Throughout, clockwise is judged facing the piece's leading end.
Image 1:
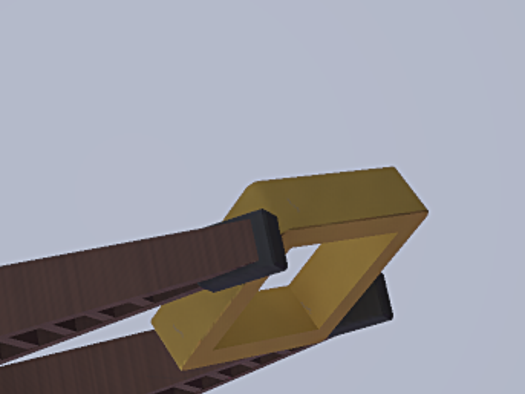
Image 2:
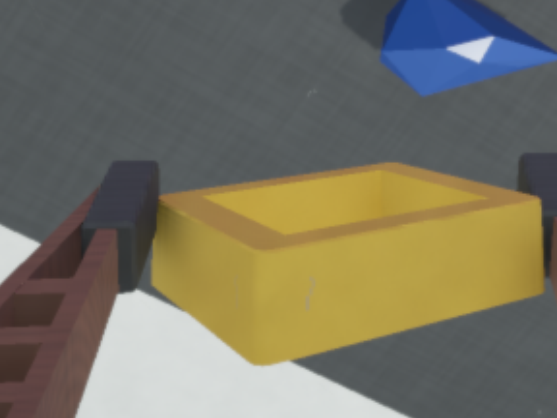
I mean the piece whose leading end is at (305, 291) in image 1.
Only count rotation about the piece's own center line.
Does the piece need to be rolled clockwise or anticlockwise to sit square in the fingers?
Clockwise
